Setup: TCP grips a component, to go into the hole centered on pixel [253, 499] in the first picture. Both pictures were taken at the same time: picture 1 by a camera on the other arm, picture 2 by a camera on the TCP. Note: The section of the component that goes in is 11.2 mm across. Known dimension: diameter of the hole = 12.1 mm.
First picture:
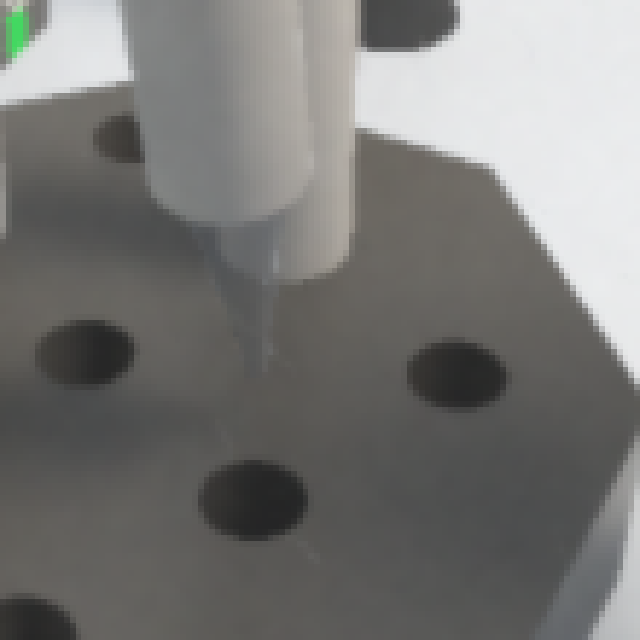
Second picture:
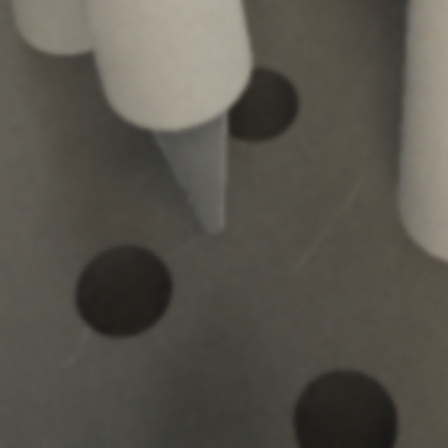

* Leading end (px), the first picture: (257,369)
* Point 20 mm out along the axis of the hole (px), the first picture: (252,364)
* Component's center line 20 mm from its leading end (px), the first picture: (239,236)
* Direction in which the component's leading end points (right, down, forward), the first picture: [0.10, 0.69, 0.72]
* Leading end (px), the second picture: (214,226)
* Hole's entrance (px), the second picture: (123,290)
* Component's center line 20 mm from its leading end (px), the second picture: (189,121)
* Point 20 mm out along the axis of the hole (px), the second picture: (109,199)
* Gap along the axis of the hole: 8.3 mm
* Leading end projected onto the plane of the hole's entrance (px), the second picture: (217,263)
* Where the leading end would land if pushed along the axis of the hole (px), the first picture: (257,423)
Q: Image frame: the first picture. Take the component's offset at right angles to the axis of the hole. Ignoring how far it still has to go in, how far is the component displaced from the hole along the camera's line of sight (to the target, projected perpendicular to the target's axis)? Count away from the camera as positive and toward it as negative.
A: +11.9 mm
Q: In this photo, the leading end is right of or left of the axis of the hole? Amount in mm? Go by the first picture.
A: 0.5 mm right
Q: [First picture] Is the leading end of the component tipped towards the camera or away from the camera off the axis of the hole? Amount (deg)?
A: 4° away
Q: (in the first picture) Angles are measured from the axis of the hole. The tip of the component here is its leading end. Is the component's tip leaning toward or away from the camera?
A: It's leaning away from the camera.
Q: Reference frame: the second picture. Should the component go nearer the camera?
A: Yes
